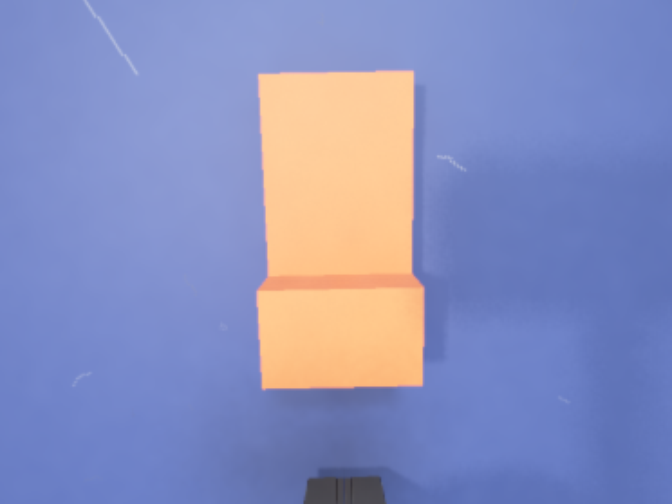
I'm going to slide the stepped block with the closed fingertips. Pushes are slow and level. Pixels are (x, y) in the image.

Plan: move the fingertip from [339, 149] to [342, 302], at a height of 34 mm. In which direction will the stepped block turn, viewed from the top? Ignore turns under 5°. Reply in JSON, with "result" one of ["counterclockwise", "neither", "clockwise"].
{"result": "neither"}

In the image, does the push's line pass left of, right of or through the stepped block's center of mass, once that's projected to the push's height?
Through it

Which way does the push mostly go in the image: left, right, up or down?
down
